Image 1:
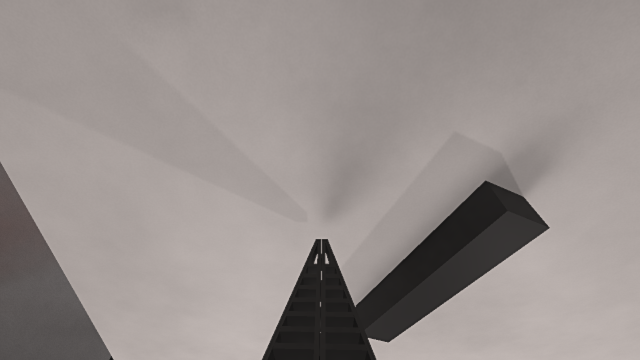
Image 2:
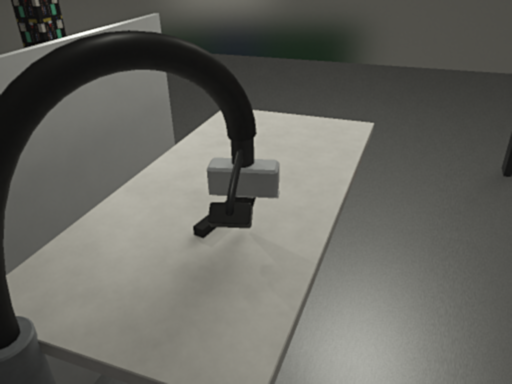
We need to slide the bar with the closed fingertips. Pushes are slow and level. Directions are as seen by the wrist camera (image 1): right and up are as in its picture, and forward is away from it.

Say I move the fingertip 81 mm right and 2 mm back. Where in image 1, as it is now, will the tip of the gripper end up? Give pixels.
(473, 244)

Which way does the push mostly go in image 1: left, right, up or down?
right

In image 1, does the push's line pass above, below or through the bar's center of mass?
Above it

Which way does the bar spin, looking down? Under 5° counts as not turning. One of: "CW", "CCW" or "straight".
CW

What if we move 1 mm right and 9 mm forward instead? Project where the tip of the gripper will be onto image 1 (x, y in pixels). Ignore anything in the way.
(323, 239)

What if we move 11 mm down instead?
(321, 262)
